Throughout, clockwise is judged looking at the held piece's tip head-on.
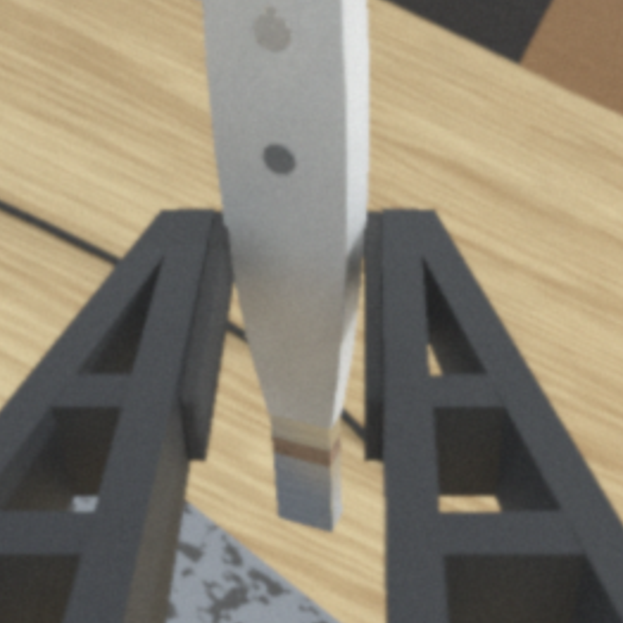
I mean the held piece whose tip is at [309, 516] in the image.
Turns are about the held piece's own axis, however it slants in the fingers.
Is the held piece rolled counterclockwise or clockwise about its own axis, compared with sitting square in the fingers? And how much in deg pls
19° counterclockwise
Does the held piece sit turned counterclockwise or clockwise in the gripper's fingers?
Counterclockwise
